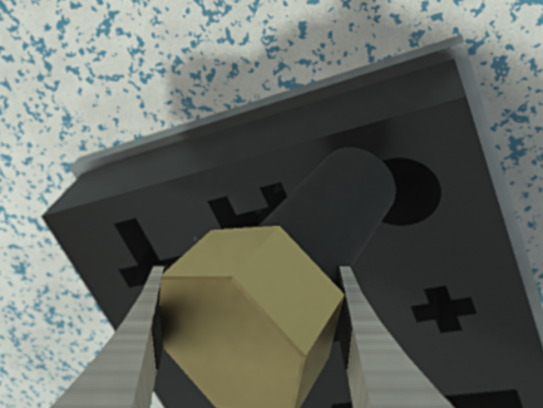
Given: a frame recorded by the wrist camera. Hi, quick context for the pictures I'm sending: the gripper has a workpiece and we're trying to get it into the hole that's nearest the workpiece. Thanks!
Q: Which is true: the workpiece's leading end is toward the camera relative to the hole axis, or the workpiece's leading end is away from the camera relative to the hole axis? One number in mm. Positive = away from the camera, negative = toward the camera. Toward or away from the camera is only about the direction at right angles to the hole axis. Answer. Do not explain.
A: -11
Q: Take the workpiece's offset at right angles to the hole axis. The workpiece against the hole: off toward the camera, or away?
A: toward the camera
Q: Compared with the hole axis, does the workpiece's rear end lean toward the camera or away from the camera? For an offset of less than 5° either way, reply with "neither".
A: neither
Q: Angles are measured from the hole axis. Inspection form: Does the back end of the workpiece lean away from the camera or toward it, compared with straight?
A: The back end leans 3° toward the camera.
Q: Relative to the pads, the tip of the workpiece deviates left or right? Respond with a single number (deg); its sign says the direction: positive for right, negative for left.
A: 31
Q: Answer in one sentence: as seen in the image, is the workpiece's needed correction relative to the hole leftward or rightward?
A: Its needed correction is rightward.
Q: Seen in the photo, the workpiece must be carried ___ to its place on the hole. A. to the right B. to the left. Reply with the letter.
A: A
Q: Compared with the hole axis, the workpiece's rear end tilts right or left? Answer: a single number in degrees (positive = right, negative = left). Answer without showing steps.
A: -18
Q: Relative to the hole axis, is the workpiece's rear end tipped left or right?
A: Left
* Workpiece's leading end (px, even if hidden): (359, 180)
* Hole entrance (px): (399, 192)
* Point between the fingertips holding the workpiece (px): (251, 284)
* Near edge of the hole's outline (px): (400, 157)
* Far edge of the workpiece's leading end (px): (358, 208)
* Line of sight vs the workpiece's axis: 35°
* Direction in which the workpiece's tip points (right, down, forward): [0.51, -0.36, 0.78]
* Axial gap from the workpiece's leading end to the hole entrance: 12 mm
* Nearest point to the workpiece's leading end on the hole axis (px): (399, 215)
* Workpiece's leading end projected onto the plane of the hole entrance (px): (360, 159)
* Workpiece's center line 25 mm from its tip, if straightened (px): (354, 234)
